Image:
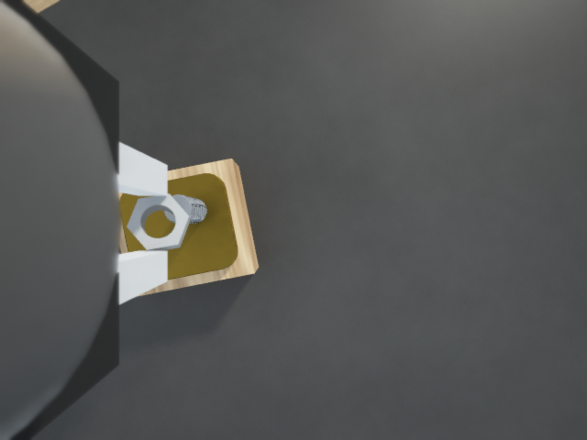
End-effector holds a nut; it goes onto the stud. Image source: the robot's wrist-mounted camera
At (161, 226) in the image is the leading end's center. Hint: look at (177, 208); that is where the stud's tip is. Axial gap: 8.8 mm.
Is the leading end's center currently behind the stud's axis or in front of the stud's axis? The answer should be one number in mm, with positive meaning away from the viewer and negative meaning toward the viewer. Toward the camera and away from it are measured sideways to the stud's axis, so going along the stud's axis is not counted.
3.7

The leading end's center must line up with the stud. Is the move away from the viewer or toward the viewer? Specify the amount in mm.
Toward, 3.7 mm

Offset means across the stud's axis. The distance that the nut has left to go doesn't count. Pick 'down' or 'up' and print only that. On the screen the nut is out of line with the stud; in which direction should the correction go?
up

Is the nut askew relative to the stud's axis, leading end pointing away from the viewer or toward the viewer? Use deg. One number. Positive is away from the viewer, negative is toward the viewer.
10

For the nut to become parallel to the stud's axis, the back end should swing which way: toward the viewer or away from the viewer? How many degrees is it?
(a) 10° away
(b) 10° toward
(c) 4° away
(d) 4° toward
a

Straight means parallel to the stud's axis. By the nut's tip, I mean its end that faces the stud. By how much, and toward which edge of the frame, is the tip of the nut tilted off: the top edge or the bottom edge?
10° toward the bottom edge

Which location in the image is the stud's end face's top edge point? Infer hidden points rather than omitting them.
(178, 194)

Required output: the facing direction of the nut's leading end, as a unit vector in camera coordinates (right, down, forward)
[-0.18, 0.17, 0.97]

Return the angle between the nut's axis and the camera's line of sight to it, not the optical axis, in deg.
11°

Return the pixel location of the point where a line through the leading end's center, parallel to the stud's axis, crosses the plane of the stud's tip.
(167, 225)
